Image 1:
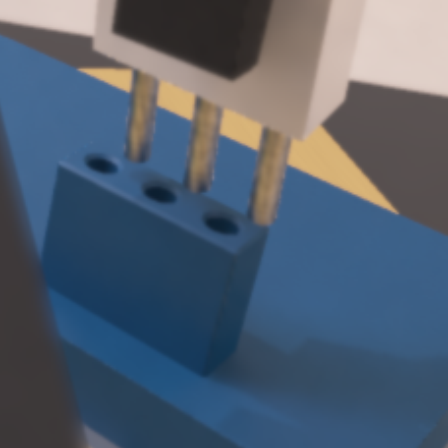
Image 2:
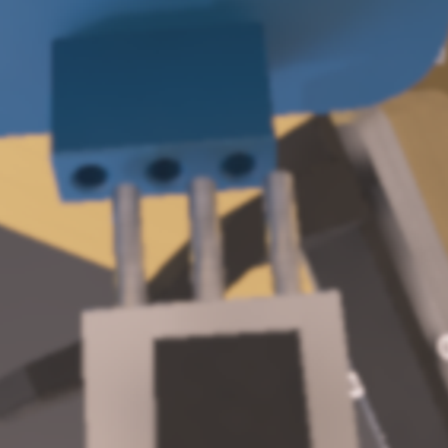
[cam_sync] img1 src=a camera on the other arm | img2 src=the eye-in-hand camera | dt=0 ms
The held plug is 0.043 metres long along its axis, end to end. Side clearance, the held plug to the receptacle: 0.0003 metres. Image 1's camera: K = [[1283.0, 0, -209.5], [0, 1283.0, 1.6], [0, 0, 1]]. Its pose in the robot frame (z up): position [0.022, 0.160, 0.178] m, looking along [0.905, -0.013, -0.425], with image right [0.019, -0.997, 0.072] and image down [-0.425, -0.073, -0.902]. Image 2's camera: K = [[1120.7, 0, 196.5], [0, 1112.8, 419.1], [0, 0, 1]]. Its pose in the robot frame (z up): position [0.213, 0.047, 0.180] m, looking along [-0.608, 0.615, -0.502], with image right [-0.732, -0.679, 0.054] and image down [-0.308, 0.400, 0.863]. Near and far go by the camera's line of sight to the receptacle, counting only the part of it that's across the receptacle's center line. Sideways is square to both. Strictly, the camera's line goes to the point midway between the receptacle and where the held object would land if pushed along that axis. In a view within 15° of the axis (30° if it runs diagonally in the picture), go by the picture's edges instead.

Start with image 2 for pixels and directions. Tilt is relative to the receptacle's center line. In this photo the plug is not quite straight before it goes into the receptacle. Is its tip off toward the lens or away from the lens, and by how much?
Toward the lens, 11°

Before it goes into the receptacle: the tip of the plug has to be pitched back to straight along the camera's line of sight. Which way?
Away from the lens

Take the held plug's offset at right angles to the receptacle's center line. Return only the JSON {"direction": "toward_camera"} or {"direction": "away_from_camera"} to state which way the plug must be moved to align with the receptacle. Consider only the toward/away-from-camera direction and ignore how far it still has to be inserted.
{"direction": "away_from_camera"}
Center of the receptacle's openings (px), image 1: (161, 192)
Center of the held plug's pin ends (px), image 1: (197, 184)
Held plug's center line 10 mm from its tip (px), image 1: (207, 115)
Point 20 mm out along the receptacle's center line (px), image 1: (196, 41)
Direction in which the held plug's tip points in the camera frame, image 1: [0.06, 0.84, 0.54]
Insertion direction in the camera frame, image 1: [-0.07, 0.90, 0.43]
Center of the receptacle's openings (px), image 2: (165, 173)
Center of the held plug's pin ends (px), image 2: (200, 185)
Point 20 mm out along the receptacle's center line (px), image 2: (173, 325)
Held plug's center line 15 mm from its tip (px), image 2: (211, 314)
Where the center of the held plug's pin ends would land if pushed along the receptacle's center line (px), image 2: (199, 166)
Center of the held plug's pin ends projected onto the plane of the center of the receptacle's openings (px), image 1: (192, 203)
